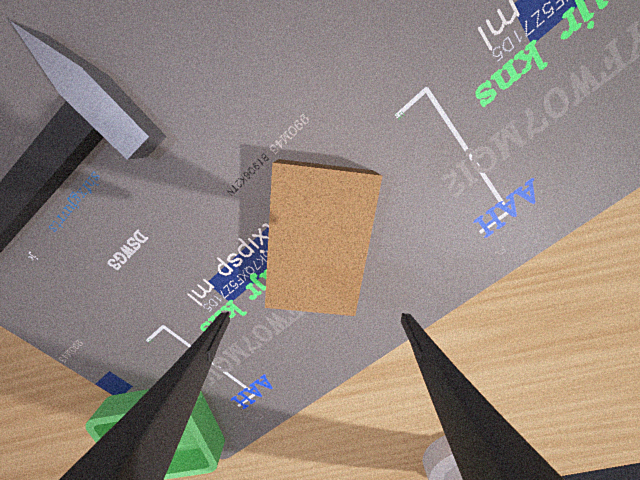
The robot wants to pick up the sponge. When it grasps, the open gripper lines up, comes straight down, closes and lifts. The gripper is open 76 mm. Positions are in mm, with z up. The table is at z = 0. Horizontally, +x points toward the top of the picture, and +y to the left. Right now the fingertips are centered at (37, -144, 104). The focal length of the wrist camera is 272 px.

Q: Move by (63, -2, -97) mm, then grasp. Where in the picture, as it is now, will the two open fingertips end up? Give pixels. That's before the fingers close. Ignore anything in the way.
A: (264, 153) and (374, 155)

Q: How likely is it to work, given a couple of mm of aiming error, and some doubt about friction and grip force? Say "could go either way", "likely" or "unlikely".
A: unlikely

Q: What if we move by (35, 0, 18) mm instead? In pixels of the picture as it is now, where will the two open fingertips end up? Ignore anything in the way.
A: (200, 262) and (427, 264)

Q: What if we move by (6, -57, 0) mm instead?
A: (360, 303) and (533, 304)

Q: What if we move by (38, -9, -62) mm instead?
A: (267, 200) and (392, 201)

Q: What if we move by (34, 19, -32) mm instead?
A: (202, 221) and (352, 222)
